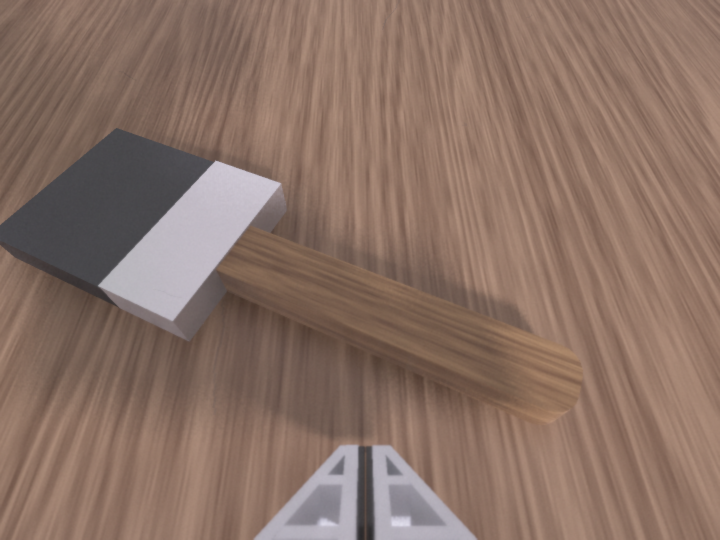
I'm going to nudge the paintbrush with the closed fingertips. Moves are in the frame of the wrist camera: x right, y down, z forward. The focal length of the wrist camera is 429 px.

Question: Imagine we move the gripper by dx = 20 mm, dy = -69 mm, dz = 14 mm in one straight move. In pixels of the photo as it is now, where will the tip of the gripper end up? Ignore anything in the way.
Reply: (442, 171)

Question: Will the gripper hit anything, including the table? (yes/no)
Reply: no
